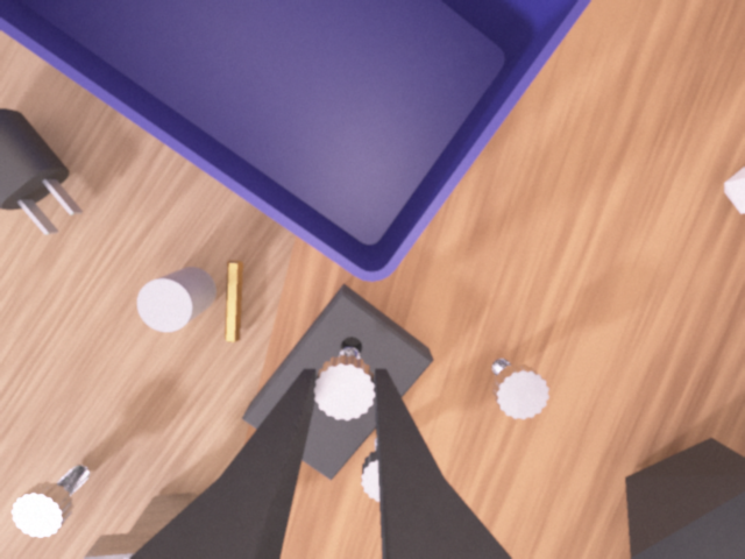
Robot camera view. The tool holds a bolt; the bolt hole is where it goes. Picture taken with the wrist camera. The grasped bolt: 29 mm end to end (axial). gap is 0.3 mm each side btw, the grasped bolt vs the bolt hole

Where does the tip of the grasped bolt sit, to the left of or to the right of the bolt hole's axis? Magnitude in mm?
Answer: left, 0.4 mm
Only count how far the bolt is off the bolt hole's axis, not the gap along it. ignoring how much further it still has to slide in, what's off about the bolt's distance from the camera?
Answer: it's too far
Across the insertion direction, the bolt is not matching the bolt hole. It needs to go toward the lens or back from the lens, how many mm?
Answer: Toward the lens, 0.8 mm.
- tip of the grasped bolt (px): (349, 356)
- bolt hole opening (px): (351, 347)
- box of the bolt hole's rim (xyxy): [340, 336, 362, 357]
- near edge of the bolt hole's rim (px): (352, 336)
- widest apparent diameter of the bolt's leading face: 21 px
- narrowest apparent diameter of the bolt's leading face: 19 px
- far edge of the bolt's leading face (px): (348, 366)
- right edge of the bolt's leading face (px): (359, 357)
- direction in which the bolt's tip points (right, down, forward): [0.03, -0.25, 0.97]
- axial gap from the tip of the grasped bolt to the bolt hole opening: 8.2 mm
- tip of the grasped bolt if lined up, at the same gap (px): (350, 354)
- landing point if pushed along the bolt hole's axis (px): (350, 349)
